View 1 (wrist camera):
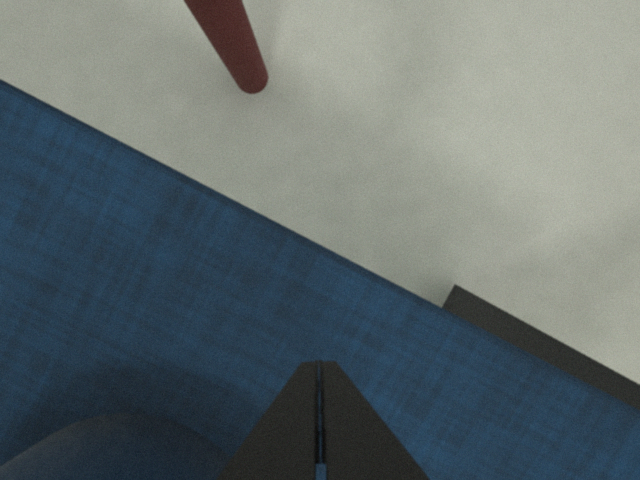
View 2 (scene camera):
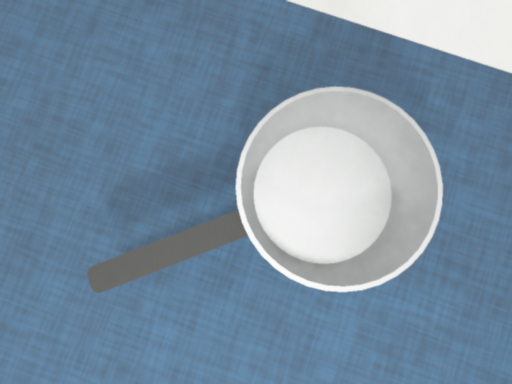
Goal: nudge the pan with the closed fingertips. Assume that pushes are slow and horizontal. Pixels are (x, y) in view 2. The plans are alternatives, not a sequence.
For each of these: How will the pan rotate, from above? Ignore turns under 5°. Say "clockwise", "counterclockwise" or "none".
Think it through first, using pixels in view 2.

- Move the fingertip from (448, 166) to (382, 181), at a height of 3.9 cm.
Center of mass: (320, 194)
Looking along the push, its line passes 0.2 cm left of the center of mass.
That leaves almost no lever to turn it.
Answer: none

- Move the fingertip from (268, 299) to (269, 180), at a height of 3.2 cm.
Center of mass: (320, 194)
Looking along the push, its line passes 4.7 cm left of the center of mass.
Pushing on the left turns it clockwise.
Answer: clockwise

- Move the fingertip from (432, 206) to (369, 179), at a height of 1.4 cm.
Center of mass: (320, 194)
Looking along the push, its line passes 3.5 cm right of the center of mass.
Pushing on the right turns it counterclockwise.
Answer: counterclockwise

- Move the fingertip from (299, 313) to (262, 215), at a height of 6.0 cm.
Center of mass: (320, 194)
Looking along the push, its line passes 5.8 cm left of the center of mass.
Pushing on the left turns it clockwise.
Answer: clockwise

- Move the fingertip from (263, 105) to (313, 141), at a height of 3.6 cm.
Center of mass: (320, 194)
Looking along the push, its line passes 3.4 cm left of the center of mass.
Pushing on the left turns it clockwise.
Answer: clockwise
